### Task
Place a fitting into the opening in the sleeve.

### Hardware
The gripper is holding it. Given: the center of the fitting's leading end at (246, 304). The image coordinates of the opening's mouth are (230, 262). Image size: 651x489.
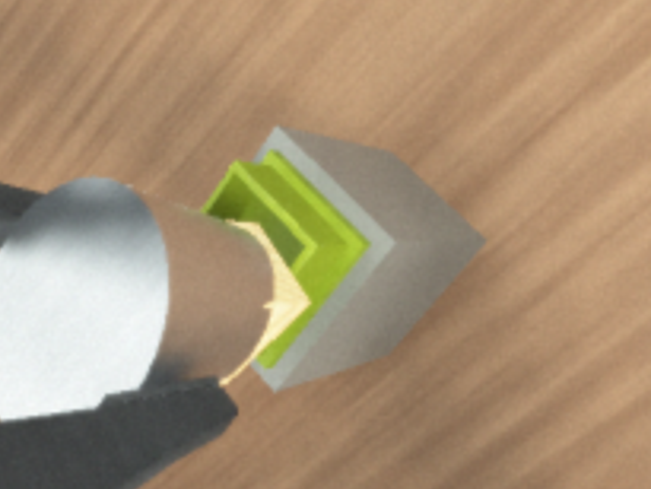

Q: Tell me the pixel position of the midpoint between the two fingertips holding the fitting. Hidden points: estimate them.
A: (148, 310)
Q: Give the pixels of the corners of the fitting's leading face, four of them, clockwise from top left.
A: (261, 228), (311, 303), (231, 379), (187, 306)
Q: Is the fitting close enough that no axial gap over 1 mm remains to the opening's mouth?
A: yes
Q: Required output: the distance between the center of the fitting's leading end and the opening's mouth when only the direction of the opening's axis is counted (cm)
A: 0.1 cm
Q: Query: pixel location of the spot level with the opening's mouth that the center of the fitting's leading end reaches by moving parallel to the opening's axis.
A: (249, 304)
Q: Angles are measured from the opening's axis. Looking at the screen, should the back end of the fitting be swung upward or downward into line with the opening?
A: downward
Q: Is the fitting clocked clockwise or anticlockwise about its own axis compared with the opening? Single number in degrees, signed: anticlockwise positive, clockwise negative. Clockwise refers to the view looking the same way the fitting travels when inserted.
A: -8
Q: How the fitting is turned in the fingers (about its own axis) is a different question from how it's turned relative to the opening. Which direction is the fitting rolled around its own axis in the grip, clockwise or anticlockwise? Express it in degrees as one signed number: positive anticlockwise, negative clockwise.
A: -8
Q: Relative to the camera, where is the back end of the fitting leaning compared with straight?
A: Away from the camera
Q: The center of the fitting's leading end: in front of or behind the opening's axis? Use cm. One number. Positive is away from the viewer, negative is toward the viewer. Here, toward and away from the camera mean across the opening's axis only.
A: -0.3
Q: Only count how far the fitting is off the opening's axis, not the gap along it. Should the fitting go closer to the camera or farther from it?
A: Farther
